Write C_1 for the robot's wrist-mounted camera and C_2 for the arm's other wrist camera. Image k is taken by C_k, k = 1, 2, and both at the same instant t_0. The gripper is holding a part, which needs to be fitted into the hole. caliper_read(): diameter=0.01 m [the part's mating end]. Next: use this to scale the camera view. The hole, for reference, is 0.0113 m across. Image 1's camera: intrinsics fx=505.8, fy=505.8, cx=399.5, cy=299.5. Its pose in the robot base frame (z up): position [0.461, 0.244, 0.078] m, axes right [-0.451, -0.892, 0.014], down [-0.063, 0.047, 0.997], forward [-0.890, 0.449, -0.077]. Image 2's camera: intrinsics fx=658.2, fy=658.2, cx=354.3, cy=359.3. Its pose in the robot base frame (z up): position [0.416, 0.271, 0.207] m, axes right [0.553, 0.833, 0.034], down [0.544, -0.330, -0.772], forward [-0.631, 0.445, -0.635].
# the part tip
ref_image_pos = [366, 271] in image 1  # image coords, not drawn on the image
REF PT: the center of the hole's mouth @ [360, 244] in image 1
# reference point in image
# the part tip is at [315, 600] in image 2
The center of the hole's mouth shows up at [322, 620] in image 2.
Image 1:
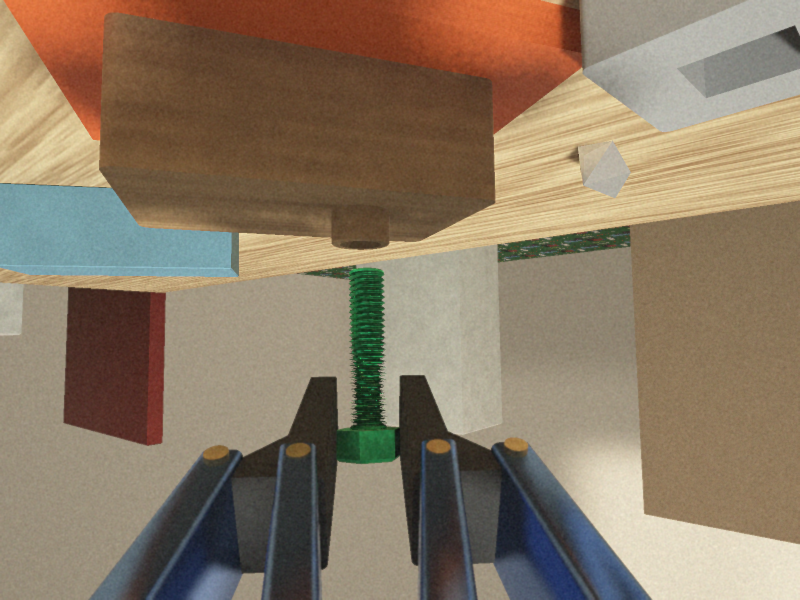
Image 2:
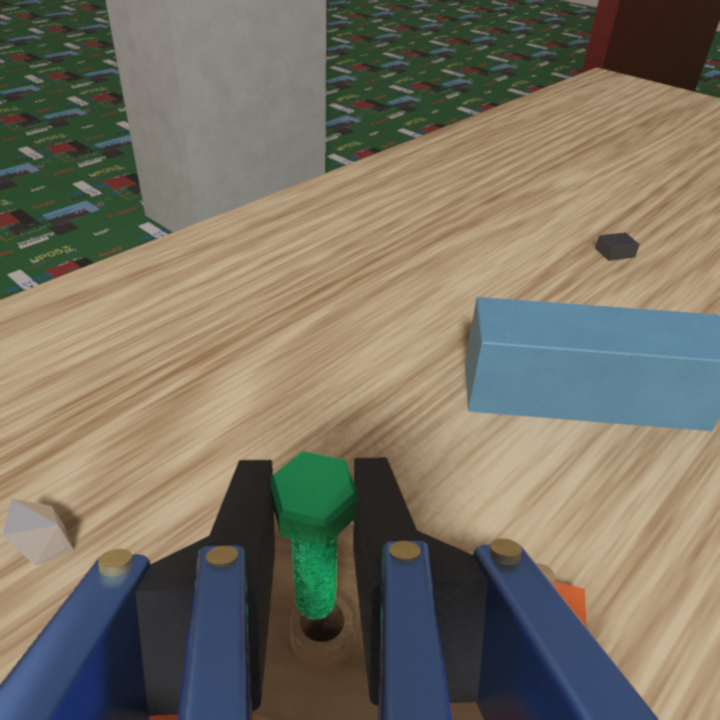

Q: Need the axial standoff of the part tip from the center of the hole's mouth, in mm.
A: 7

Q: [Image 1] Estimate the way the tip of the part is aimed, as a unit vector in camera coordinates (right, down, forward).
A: [-0.03, -0.98, 0.18]

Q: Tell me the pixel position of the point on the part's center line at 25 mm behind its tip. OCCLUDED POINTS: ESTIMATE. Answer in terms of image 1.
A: [367, 362]

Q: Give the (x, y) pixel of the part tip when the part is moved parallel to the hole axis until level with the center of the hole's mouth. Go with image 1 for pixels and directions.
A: [366, 245]

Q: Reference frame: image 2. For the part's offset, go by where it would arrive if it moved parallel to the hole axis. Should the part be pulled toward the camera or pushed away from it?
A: pulled

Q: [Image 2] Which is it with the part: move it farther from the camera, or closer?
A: Move it closer to the camera, 1 mm.

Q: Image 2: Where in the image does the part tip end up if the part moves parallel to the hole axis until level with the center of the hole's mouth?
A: [315, 615]

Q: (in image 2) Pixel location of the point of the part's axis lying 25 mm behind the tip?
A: [314, 549]

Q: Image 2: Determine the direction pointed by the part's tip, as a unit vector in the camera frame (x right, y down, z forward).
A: [-0.03, 0.70, 0.71]

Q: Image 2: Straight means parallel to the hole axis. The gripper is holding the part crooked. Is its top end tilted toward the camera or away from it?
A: toward

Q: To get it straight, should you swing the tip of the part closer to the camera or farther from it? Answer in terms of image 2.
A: closer

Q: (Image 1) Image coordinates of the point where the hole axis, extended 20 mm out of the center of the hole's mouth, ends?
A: [361, 317]

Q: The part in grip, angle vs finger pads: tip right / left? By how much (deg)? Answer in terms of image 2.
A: 0°

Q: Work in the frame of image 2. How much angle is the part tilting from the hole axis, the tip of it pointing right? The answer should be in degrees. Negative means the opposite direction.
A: 0

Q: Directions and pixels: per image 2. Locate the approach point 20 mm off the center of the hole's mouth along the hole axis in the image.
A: [322, 575]
